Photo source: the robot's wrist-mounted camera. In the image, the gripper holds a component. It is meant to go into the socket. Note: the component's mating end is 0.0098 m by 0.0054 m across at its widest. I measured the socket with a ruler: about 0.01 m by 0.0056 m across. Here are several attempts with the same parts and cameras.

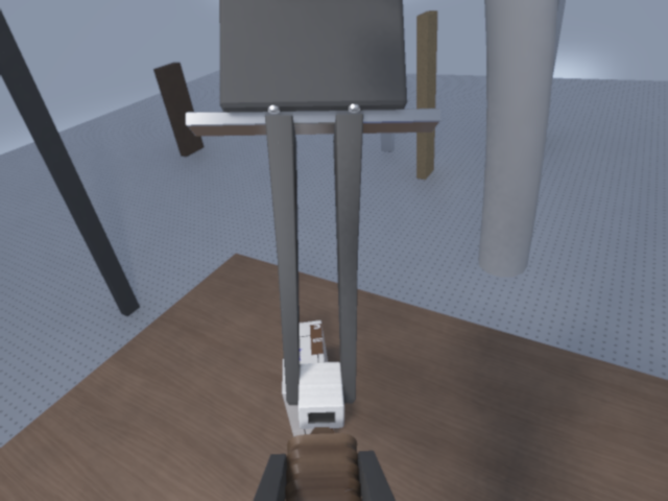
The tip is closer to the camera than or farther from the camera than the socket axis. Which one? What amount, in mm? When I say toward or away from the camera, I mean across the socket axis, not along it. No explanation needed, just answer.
0.0 mm

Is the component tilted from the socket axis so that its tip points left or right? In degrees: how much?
0°

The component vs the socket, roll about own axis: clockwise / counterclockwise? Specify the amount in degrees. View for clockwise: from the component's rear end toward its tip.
0°

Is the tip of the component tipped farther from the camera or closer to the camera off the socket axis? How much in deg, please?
0°

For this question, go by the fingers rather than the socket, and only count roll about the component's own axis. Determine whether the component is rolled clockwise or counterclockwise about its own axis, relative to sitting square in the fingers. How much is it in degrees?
0°
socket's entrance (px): (321, 417)

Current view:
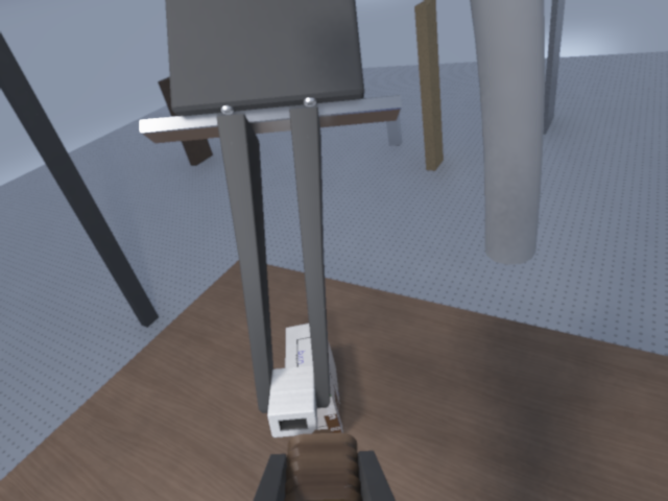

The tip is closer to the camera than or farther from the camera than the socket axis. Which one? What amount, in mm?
3.9 mm farther

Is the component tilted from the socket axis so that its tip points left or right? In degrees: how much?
1° right

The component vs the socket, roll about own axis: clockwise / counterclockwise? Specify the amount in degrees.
4° clockwise

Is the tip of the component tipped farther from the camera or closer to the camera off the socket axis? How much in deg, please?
5° farther

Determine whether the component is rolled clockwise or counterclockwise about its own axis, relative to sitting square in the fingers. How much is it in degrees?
0°
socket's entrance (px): (293, 424)

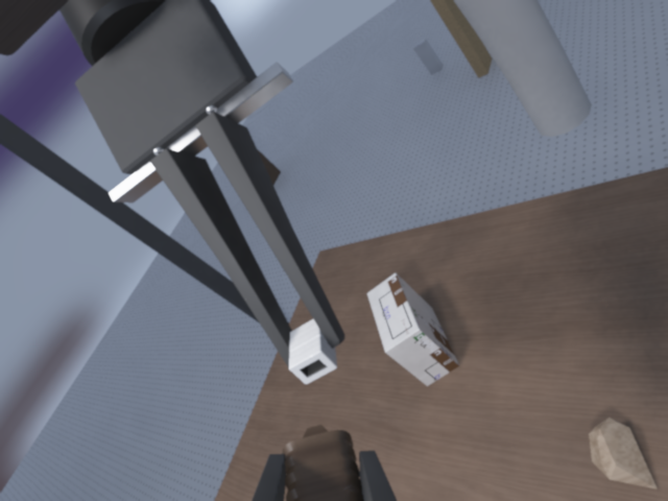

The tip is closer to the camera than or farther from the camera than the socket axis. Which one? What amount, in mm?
0.0 mm

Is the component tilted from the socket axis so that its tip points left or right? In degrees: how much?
6° left

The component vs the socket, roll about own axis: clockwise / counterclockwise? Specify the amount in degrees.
24° clockwise

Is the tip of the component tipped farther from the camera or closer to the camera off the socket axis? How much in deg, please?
2° closer

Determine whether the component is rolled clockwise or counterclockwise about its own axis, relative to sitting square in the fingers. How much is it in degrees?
10° counterclockwise
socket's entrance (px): (313, 368)

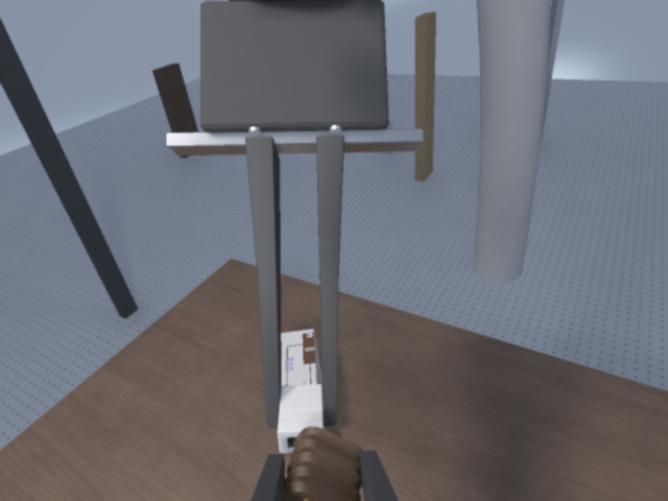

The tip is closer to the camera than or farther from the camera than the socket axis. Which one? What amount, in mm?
6.2 mm closer

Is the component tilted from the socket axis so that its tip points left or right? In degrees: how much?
10° right

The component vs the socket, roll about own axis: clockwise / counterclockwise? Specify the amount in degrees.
26° clockwise

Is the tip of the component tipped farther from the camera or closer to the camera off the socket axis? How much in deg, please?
5° farther

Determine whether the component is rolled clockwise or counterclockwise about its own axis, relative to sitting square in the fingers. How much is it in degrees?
27° clockwise
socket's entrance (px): (301, 442)

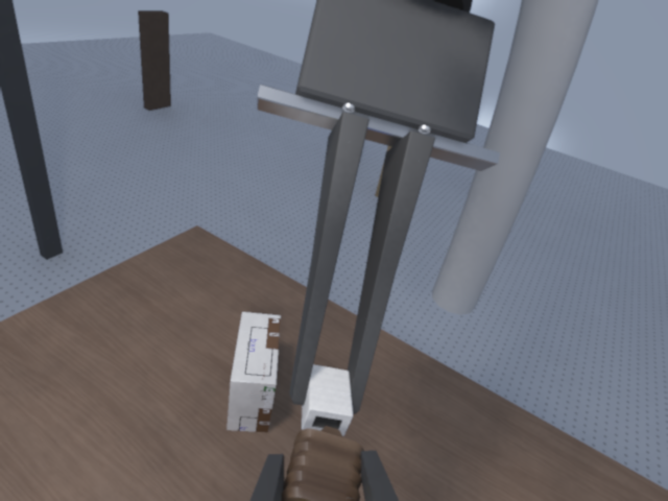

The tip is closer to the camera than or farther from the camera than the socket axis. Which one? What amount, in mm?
0.1 mm closer

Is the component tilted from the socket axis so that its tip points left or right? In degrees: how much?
10° right

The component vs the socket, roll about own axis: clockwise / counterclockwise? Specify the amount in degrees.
2° counterclockwise

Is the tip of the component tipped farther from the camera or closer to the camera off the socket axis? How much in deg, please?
2° farther

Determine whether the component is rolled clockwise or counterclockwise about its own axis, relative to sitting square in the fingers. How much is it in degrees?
15° clockwise
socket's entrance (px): (327, 423)

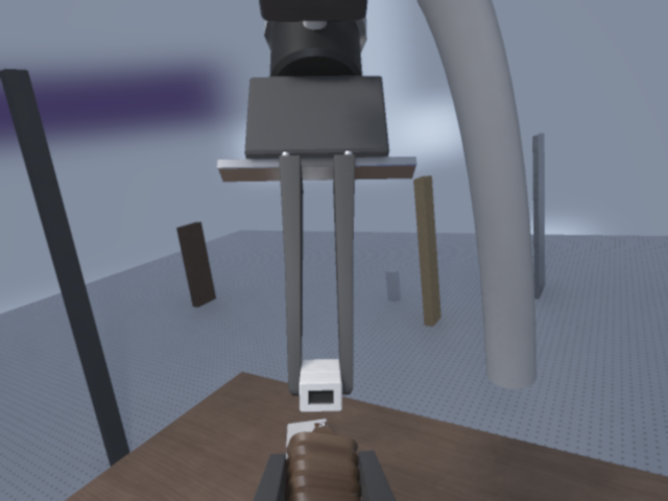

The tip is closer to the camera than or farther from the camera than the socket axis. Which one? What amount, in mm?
4.1 mm farther

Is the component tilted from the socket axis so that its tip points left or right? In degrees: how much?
1° left

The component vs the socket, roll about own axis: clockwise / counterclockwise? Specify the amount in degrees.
15° clockwise

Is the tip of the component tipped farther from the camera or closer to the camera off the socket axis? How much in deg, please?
20° closer

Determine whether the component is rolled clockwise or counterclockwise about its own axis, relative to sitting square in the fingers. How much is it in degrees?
15° clockwise
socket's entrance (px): (320, 397)

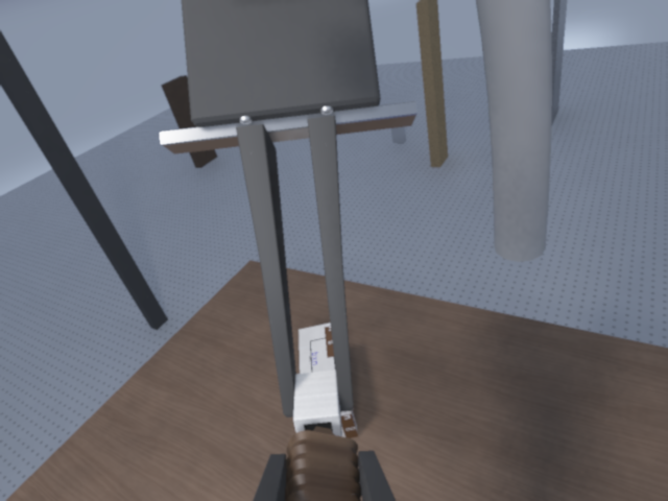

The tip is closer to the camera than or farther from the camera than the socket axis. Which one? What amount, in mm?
0.6 mm closer

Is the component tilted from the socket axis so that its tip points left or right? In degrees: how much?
1° right

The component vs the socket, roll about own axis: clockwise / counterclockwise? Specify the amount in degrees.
23° clockwise

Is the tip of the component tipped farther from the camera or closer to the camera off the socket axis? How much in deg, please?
2° farther

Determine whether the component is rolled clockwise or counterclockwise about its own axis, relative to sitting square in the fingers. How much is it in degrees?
17° clockwise
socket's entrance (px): (318, 428)
